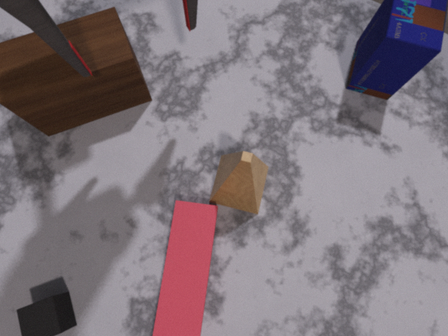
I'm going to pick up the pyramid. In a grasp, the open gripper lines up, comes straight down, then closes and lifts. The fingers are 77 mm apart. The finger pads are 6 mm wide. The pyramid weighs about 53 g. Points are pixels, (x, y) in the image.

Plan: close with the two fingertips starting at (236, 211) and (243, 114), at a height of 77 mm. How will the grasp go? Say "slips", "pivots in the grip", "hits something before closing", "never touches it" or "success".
success
